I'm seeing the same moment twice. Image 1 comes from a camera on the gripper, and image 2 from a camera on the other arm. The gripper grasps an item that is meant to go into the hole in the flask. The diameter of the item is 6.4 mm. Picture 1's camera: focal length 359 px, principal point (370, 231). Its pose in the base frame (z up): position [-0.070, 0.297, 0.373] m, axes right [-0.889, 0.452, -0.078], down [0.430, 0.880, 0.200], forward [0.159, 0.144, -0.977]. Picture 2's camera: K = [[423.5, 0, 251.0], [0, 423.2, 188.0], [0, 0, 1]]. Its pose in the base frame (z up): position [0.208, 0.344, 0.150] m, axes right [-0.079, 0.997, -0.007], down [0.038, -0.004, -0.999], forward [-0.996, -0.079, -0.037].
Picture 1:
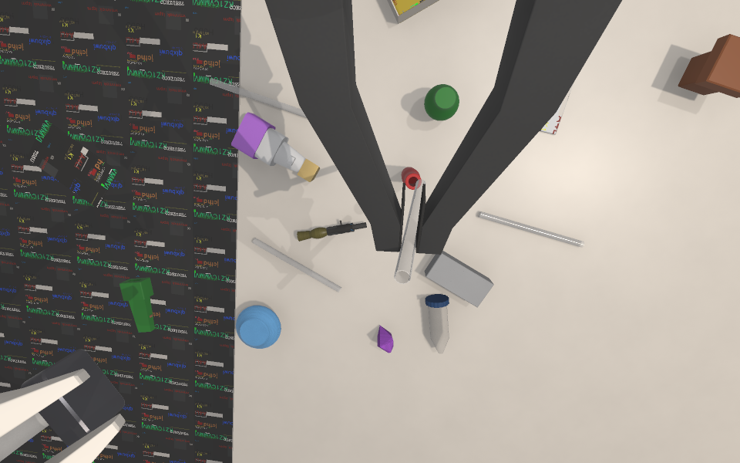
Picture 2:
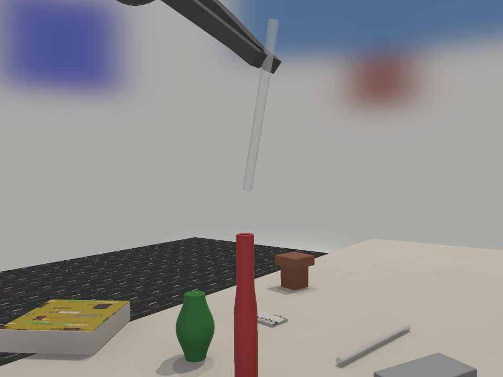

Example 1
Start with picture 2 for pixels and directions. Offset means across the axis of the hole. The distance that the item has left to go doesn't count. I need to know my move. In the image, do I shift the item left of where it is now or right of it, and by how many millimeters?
Left of it, 1.5 mm

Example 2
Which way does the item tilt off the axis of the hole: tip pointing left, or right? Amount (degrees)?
9° left

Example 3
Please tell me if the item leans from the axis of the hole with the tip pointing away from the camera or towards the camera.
away

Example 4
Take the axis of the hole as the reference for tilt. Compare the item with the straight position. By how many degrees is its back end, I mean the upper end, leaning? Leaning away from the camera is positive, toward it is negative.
-14°

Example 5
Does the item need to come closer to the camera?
Yes.
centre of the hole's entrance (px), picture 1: (413, 181)
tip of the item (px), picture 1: (420, 183)
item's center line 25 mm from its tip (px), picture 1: (418, 197)
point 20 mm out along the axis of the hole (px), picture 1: (414, 183)
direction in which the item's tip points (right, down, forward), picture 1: [0.19, -0.44, 0.88]
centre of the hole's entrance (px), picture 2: (245, 234)
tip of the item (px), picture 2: (247, 189)
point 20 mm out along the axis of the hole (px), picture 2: (244, 204)
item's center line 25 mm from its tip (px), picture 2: (252, 153)
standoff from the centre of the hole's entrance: 29.6 mm
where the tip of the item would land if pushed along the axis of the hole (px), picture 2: (247, 233)
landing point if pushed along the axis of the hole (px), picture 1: (418, 181)
